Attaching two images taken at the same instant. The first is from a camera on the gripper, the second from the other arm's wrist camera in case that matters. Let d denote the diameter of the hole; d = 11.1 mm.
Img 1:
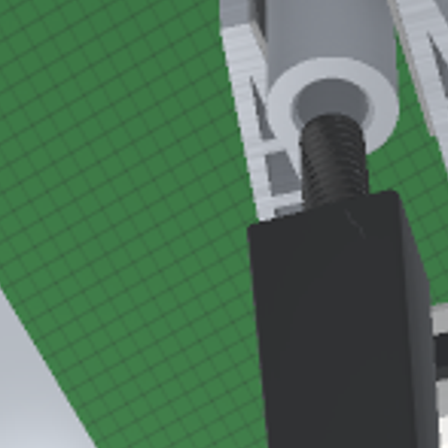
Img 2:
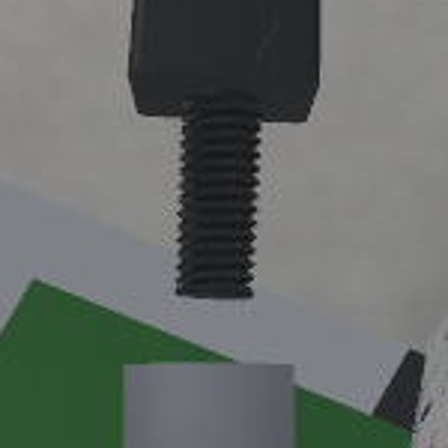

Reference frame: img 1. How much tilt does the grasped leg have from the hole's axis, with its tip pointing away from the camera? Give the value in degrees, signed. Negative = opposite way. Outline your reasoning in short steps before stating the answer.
If it were straight, the grasped leg would be seen about 44° from end-on
It's seen about 44° from end-on
Its tail end leans 44 - 44 = 0°
Answer: 0
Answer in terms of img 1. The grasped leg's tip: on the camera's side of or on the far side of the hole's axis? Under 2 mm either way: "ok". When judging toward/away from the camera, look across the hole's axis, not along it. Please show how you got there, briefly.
Img 1: tip at (331, 137), hole at (332, 111)
Img 2: tip at (213, 296), hole at (209, 365)
Let g be the gap along the axis, d the offset away from img 1's camera, and s the offset to the right in img 1
s ≈ -0.2 mm
In img 1 it looks 3.5 mm out along the axis: 0.68 g + 0.73 d = 3.5
In img 2 it looks 8.3 mm out along the axis: 1.0 g + 0.03 d + 0.01 s = 8.3
Solving: g = 8.4 mm, d = -3.0 mm
Answer: camera's side
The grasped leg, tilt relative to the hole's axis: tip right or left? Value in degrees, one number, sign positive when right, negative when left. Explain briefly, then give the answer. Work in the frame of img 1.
Tip at (331, 137)
50 mm back along its center line: (354, 418)
If it were straight, that would be at (337, 420)
The difference has a component of 17.3 px right
At about 7.59 px/mm, that's 17.3 / 7.59 = 2.3 mm
Its tail end leans asin(2.3 / 50) = 3° that way, so its tip points left
Answer: -3
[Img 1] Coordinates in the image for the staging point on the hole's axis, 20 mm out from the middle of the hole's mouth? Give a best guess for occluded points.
(334, 212)
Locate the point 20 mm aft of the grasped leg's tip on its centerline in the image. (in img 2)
(221, 126)
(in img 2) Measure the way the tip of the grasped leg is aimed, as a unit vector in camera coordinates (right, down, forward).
[-0.05, 0.99, 0.09]
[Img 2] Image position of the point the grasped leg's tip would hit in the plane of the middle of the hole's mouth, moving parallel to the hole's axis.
(213, 366)
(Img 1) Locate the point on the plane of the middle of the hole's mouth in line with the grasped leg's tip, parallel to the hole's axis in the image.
(330, 96)
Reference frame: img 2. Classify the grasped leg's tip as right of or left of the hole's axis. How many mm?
0.6 mm right
